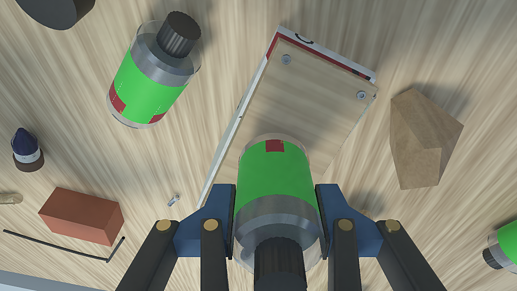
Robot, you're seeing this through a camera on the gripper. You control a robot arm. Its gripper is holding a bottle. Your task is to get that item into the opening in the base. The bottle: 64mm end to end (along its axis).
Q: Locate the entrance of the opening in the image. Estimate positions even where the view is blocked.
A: (274, 165)
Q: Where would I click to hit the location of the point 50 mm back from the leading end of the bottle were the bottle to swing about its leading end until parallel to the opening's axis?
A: (278, 237)
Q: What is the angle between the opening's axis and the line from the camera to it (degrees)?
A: 30°
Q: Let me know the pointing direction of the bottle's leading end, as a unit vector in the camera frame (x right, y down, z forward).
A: [0.00, -0.53, 0.85]
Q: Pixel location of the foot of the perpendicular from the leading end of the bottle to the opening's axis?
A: (274, 173)
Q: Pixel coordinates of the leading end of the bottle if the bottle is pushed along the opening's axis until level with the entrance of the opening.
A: (272, 152)
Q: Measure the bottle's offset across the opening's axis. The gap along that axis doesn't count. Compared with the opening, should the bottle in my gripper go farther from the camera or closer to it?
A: It should go farther from the camera.
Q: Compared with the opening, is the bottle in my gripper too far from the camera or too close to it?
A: It's too close to the camera.
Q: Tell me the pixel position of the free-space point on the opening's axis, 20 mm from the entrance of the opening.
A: (275, 188)
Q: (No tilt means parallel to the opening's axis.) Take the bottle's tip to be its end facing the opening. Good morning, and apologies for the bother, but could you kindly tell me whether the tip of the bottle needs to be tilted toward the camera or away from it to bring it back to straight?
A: Away
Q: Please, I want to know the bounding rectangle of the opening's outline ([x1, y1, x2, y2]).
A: [238, 132, 309, 194]
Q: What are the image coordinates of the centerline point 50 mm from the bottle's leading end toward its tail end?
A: (278, 248)
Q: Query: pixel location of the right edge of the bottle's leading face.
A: (302, 157)
